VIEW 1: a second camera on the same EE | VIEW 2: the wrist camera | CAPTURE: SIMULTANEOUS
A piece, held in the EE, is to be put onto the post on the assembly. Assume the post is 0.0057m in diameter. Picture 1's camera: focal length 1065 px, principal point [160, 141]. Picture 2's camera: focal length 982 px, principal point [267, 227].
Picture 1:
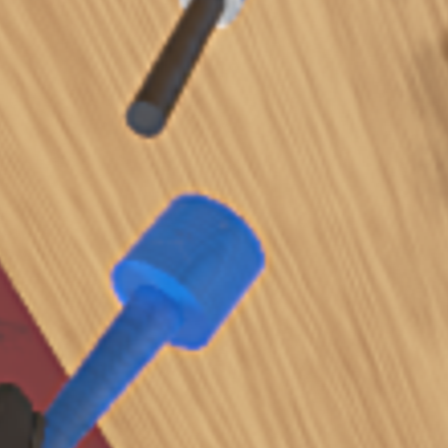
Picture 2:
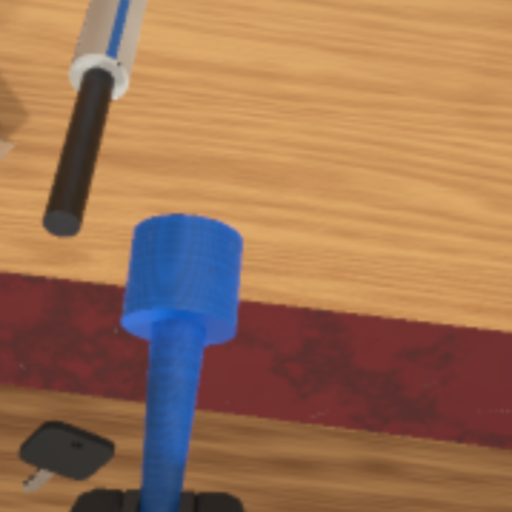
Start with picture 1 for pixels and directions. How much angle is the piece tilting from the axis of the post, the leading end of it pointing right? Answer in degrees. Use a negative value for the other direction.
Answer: 14
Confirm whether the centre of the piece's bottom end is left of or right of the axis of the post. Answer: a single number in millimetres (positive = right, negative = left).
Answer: 15.5
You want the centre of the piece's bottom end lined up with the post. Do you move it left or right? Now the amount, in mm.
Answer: 15.5 mm left
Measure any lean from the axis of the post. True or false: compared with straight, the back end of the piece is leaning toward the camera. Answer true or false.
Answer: false
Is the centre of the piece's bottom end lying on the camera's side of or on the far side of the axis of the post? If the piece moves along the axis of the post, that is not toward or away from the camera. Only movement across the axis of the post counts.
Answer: far side
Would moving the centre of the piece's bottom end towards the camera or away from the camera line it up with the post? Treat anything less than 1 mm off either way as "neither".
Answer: towards
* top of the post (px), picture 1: [144, 120]
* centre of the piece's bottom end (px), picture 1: [216, 236]
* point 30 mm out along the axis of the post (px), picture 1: [66, 265]
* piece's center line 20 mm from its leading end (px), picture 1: [133, 338]
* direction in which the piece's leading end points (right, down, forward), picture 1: [0.56, -0.60, 0.57]
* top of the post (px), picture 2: [61, 224]
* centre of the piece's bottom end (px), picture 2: [188, 236]
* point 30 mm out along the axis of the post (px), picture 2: [18, 393]
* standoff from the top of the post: 2.8 mm
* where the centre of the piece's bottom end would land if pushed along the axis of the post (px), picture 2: [190, 222]
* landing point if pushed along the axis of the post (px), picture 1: [221, 223]
